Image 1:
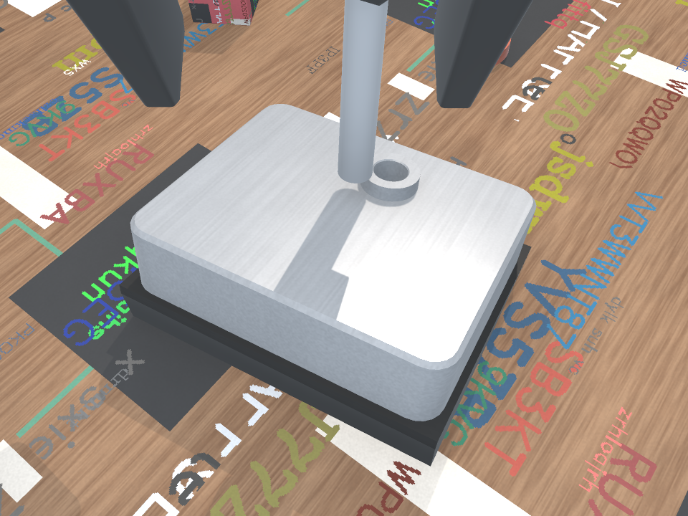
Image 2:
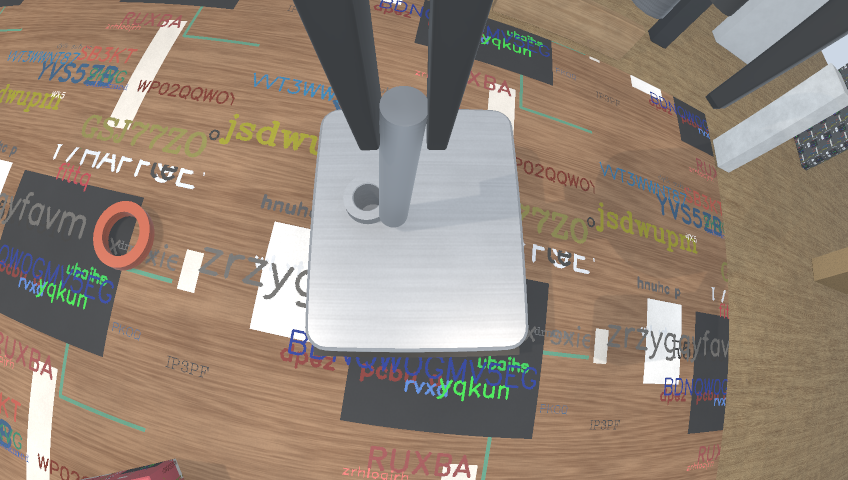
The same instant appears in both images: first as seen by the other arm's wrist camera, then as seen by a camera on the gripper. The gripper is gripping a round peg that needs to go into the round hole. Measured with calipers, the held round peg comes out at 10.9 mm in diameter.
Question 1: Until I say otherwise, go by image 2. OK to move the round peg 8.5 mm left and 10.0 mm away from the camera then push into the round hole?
No. Swing the round peg's back end 4° left, pivoting on its leading end. Then make that move, and slide it straight in.
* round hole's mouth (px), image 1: (391, 170)
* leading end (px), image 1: (355, 171)
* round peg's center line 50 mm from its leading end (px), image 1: (365, 23)
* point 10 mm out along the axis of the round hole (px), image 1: (395, 144)
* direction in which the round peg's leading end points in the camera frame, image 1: [-0.04, 0.67, 0.74]
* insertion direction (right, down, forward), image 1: [-0.07, 0.72, 0.69]
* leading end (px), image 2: (393, 213)
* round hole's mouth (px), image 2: (367, 196)
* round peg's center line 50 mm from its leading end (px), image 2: (399, 151)
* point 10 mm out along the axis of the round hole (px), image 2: (364, 186)
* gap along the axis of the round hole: 2.5 mm
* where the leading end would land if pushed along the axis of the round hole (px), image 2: (393, 215)
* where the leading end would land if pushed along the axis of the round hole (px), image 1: (354, 178)
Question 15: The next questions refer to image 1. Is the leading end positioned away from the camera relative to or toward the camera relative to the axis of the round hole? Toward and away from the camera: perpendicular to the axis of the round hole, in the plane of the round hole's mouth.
toward
